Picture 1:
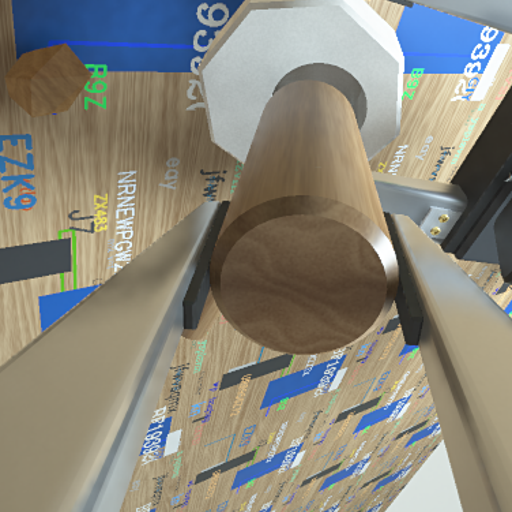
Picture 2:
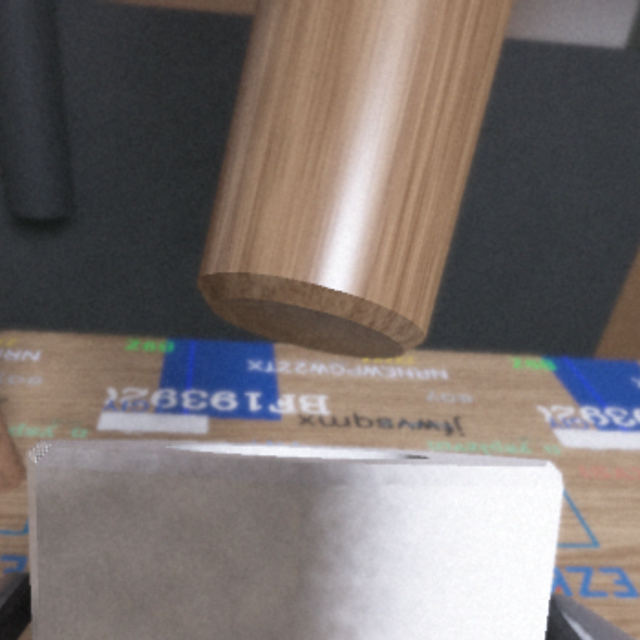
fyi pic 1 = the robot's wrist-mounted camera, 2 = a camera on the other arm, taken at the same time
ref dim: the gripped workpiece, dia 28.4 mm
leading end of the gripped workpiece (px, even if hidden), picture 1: (308, 125)
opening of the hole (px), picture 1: (318, 109)
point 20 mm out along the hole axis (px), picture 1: (317, 139)
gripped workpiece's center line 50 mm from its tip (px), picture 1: (306, 196)
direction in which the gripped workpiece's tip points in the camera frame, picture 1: [0.03, -0.38, 0.92]
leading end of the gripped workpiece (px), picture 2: (306, 331)
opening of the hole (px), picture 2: (296, 451)
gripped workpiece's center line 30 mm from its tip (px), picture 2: (367, 74)
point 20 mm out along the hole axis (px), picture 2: (304, 278)
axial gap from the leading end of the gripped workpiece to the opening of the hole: 14.6 mm
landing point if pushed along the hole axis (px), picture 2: (301, 450)
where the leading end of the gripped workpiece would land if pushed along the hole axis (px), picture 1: (309, 104)
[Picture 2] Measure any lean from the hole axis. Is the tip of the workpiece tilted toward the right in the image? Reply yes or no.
no
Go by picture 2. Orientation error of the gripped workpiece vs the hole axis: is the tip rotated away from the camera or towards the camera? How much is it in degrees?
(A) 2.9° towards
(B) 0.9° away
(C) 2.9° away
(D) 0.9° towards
A
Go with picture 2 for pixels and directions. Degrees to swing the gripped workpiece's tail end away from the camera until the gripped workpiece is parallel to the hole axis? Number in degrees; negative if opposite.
-2.9
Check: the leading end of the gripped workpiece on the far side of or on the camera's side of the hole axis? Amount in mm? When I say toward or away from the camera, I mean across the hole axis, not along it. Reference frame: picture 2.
far side, 3.4 mm
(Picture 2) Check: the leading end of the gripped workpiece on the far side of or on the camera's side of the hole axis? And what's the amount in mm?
far side, 3.4 mm
